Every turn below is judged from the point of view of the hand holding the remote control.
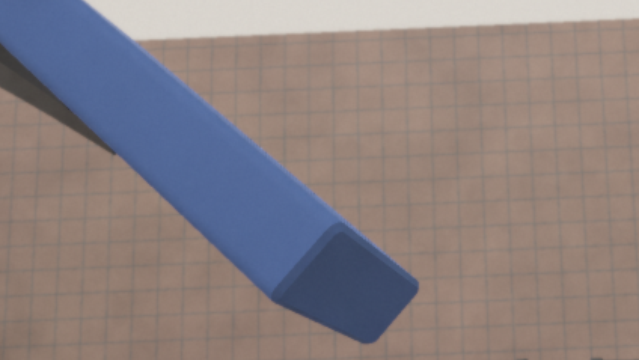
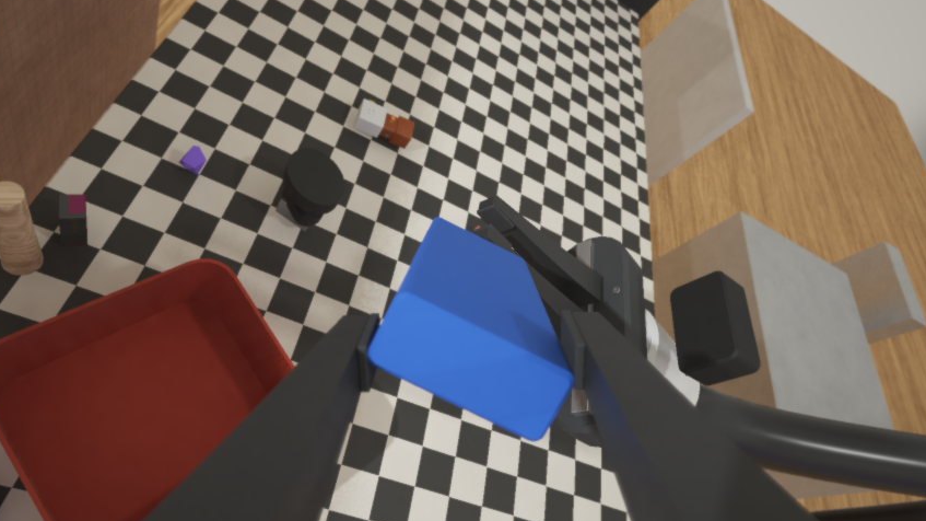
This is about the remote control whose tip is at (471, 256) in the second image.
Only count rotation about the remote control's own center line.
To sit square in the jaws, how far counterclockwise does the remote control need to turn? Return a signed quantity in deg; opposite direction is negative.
28
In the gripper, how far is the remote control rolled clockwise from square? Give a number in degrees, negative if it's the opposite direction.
28
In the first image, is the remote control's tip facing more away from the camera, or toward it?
Toward
